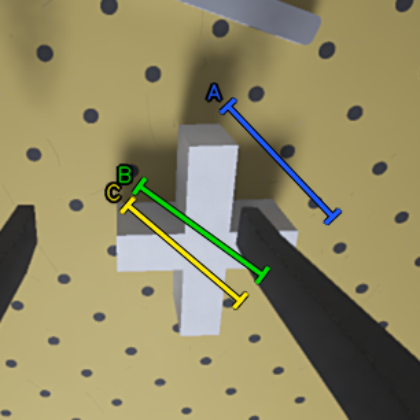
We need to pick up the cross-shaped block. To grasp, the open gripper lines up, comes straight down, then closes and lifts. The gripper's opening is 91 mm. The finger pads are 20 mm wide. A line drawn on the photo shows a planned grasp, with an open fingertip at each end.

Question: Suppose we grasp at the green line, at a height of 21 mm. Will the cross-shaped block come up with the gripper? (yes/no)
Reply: yes
